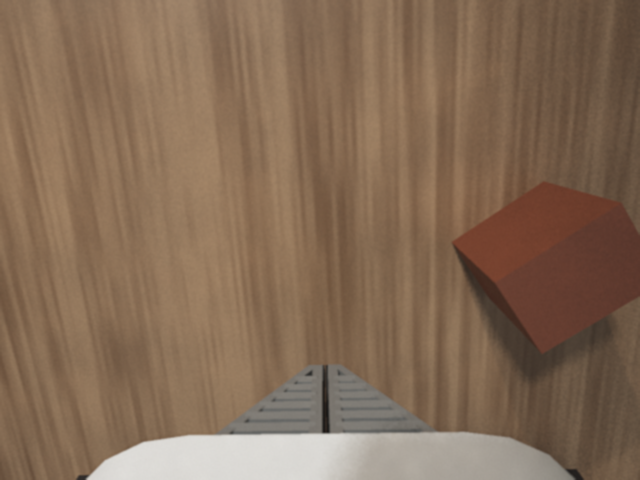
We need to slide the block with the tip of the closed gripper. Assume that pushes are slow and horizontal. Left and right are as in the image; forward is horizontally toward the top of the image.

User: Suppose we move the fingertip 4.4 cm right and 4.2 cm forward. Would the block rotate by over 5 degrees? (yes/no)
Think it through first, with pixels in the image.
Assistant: The push goes from (325, 371) to (491, 233).
In the image, it goes mostly right.
The center of mass is at (542, 258). Projected to the push's height, it's at (530, 250).
The push's line passes above the center of mass.
Pushing right, above the center of mass, turns it clockwise.
Answer: yes
